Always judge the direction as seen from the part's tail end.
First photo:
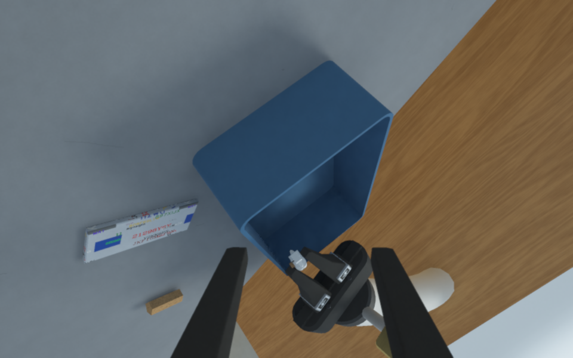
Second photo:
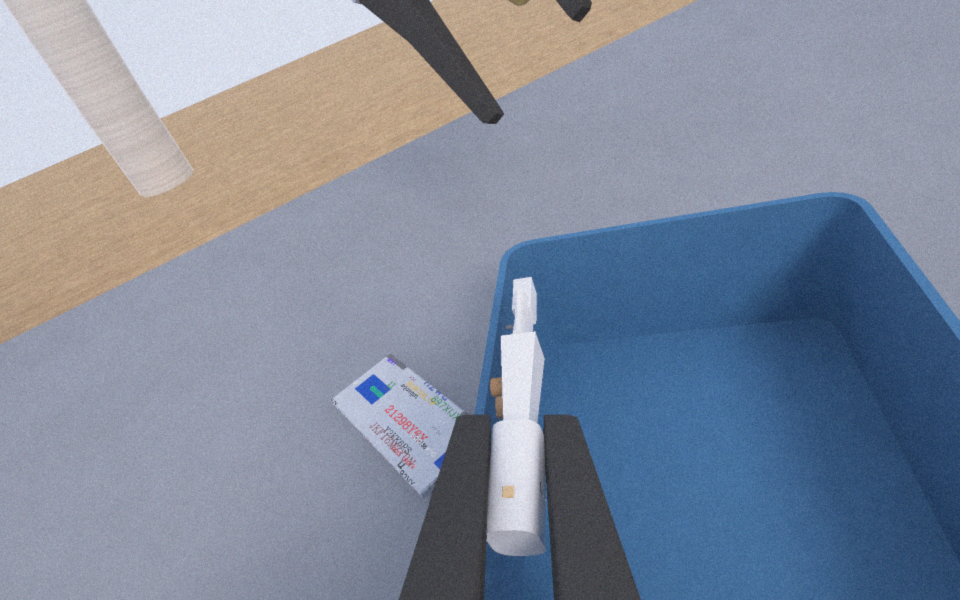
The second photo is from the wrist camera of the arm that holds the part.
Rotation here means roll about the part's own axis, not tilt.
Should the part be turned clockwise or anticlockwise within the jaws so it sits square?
clockwise
